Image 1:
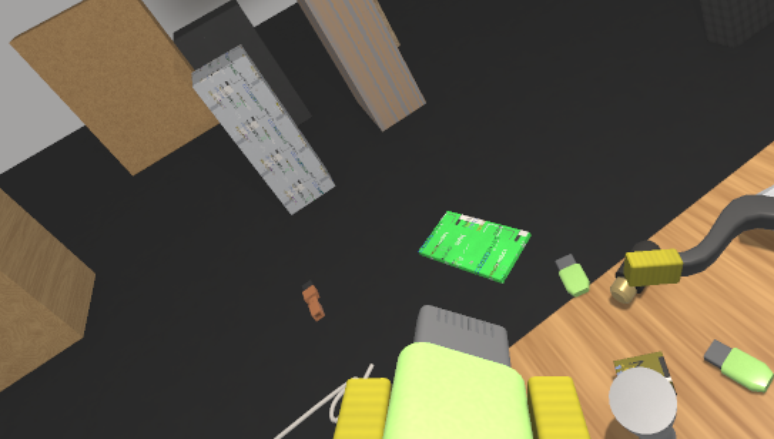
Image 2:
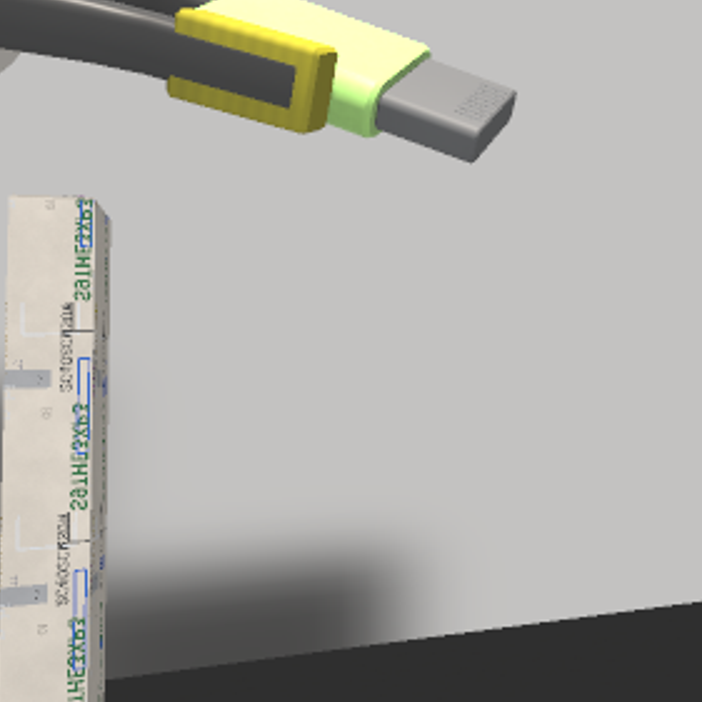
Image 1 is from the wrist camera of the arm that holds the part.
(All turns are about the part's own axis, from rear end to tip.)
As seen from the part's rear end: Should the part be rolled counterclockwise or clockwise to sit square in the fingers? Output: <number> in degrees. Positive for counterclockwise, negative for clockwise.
18
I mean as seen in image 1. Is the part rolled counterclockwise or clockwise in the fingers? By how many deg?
18° clockwise
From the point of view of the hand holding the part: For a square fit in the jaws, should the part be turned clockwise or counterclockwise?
Counterclockwise
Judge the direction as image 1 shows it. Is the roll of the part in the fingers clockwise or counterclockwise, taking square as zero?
Clockwise
